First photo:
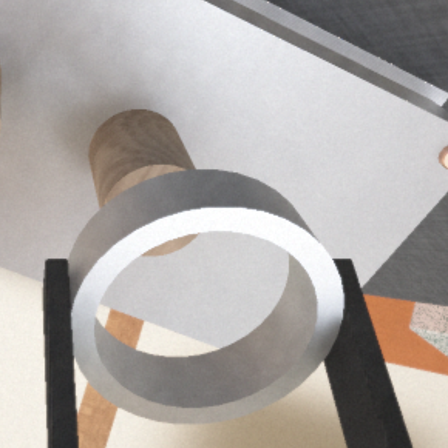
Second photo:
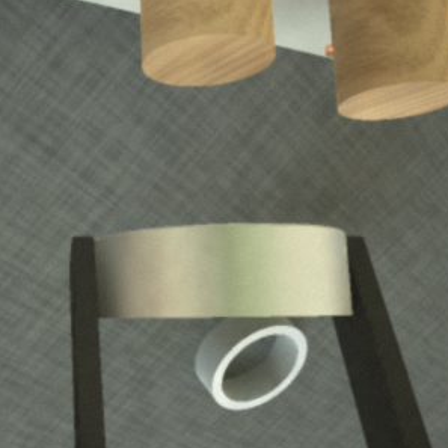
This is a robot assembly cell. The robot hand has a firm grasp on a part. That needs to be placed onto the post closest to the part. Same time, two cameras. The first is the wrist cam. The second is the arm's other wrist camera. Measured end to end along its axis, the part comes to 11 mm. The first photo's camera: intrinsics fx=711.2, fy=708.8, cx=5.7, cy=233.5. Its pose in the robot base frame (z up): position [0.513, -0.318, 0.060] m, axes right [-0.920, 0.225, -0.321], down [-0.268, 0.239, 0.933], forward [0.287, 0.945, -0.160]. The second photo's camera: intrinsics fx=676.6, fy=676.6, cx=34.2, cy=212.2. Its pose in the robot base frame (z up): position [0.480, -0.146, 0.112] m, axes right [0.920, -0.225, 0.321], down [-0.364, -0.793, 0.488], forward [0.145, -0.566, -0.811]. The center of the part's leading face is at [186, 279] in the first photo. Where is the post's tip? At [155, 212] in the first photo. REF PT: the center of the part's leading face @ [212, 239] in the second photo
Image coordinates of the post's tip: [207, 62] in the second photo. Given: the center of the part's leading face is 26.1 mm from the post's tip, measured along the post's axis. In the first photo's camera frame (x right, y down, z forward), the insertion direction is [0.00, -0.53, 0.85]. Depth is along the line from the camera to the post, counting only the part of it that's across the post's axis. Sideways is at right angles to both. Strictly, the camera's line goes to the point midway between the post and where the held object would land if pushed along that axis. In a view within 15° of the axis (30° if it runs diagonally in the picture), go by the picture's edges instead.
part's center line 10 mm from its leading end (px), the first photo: [202, 320]
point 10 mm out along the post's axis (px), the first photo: [166, 242]
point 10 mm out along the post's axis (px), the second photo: [210, 126]
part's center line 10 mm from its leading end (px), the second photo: [216, 307]
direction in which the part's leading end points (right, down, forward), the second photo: [-0.01, -0.99, 0.15]
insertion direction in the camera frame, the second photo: [0.00, -0.98, 0.19]
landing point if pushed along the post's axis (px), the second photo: [204, 72]
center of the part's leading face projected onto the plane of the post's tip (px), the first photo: [155, 193]
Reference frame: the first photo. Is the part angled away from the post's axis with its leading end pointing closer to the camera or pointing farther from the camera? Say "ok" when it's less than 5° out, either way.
ok
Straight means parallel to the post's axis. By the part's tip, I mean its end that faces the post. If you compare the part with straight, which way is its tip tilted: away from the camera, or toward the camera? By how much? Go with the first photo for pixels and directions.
Away from the camera, 2 degrees
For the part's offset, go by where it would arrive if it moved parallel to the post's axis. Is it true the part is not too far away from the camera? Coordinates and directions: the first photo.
Yes
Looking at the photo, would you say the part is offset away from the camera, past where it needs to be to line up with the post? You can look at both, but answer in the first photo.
No
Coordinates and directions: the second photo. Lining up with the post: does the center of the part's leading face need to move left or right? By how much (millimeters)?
0.5 mm right
